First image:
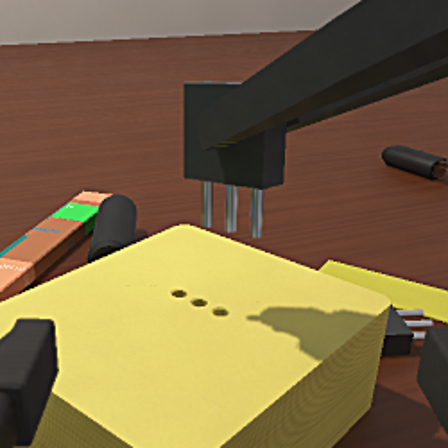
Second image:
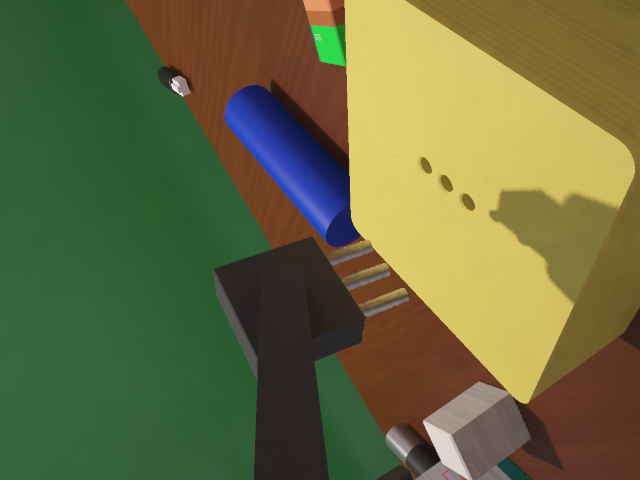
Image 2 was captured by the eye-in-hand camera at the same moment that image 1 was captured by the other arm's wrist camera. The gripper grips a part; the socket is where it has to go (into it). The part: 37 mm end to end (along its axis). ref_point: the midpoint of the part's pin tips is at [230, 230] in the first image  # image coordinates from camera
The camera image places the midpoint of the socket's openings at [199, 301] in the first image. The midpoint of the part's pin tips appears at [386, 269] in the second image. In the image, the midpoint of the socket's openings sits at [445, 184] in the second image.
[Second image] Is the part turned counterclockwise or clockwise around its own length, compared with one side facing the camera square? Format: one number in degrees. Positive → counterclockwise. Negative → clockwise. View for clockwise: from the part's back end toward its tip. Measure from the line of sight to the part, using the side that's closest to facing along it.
34

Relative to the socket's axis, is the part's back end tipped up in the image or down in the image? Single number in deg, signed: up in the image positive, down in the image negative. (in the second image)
9

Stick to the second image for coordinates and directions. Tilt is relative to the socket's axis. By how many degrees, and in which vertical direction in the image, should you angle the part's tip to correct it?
9° up

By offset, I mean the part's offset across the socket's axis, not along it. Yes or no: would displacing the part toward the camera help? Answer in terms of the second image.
No

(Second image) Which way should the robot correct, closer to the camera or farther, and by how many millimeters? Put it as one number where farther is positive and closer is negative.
+5 mm
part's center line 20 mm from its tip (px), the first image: [232, 152]
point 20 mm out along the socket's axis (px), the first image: [201, 240]
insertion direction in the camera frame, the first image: [0.00, 0.87, 0.49]
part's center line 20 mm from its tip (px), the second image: [307, 298]
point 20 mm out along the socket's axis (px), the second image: [381, 219]
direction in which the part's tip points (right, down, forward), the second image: [0.90, -0.30, 0.33]
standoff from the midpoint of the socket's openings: 27 mm
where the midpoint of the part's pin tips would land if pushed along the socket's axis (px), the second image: [476, 217]
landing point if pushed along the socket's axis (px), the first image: [226, 318]
